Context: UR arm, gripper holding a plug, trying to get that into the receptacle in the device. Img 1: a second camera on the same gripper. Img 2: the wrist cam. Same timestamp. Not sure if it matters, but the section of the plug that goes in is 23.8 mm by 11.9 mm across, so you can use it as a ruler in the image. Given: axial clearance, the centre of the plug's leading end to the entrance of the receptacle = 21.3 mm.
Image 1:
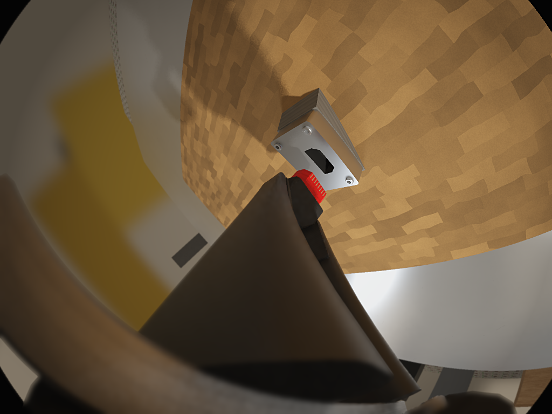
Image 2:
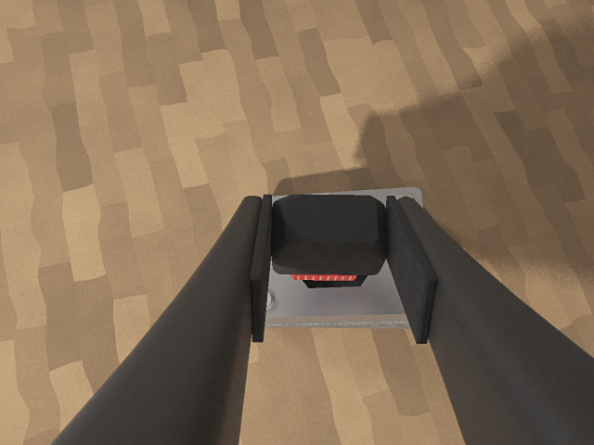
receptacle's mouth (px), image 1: (320, 160)
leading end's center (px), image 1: (313, 183)
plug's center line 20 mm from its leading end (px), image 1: (295, 205)
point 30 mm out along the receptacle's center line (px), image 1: (304, 193)
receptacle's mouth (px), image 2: (333, 269)
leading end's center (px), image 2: (323, 260)
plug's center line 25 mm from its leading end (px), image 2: (330, 223)
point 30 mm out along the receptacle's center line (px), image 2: (323, 242)
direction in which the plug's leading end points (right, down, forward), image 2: [-0.01, 0.42, 0.91]
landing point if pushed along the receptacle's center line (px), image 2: (330, 277)
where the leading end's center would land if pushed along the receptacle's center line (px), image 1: (324, 161)
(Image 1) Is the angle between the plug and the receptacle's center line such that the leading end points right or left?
right
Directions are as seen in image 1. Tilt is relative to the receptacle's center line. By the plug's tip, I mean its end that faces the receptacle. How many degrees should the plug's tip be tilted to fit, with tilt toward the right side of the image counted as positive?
-11°
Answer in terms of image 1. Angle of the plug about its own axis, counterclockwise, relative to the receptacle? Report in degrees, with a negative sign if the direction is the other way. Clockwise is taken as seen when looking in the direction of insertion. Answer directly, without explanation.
0
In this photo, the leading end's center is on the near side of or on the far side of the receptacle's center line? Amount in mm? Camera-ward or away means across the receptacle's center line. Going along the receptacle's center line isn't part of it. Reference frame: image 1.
near side, 1.8 mm
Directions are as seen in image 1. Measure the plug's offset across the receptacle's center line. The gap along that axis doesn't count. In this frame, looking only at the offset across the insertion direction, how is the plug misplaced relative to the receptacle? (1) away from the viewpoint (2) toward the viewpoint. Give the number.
2
